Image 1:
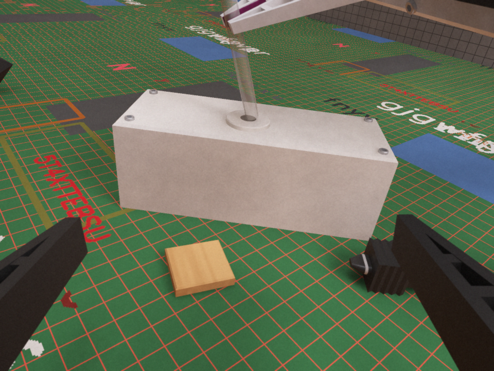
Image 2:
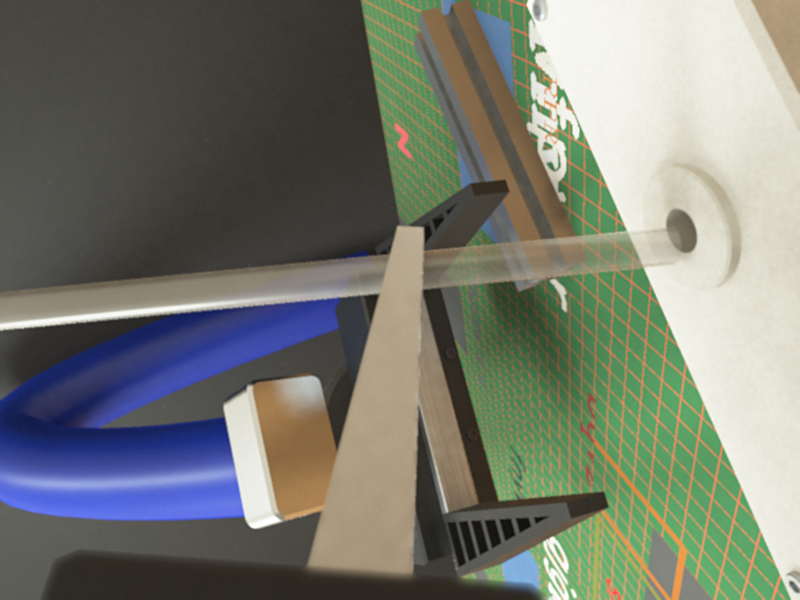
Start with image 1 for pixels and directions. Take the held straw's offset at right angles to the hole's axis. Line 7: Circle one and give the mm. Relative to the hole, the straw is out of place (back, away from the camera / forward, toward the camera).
Forward, toward the camera, 1.2 mm

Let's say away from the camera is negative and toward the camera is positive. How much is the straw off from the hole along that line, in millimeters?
+1.2 mm

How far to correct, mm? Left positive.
1.7 mm

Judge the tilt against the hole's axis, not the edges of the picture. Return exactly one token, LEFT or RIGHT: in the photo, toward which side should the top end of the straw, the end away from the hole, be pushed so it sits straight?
RIGHT

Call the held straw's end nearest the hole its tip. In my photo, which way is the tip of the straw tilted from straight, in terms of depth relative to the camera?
Away from the camera
